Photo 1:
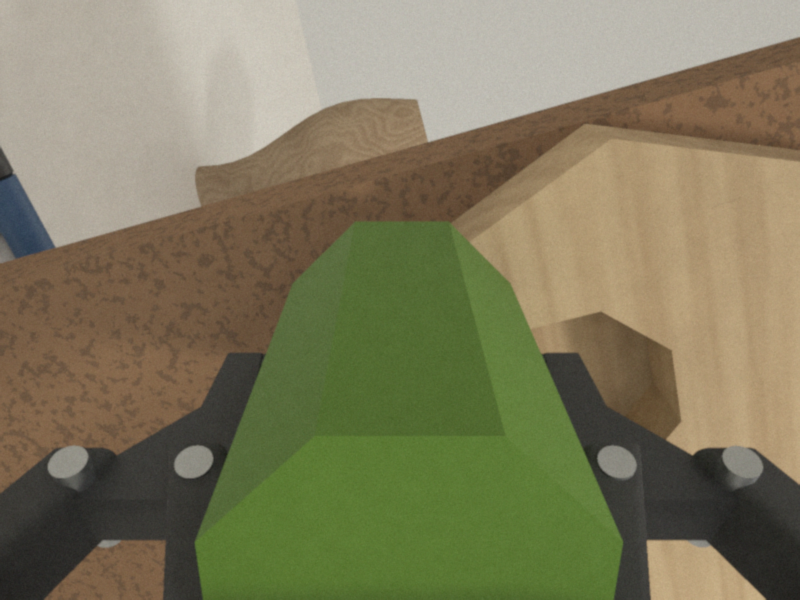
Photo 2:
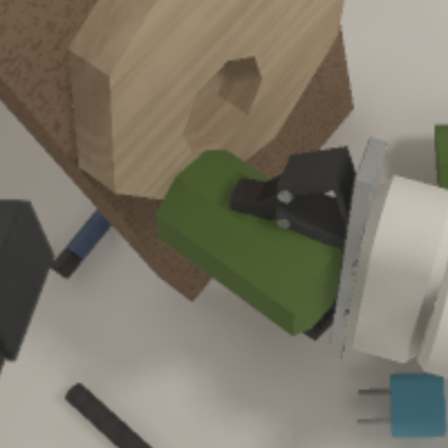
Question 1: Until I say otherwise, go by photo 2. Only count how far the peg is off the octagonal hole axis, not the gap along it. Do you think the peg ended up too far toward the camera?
No
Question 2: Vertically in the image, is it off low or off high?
Low
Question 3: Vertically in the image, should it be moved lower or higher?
Higher
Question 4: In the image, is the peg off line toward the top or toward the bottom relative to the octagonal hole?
Toward the bottom
